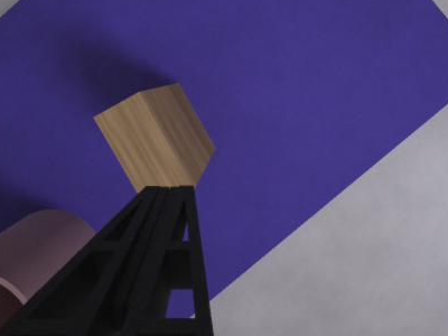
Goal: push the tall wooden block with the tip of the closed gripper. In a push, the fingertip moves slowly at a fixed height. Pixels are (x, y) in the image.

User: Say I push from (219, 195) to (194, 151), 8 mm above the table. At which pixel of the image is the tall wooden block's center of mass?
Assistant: (166, 135)

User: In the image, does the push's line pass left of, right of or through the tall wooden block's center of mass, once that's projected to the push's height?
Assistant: Through it

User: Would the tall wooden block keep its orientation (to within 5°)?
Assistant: Yes
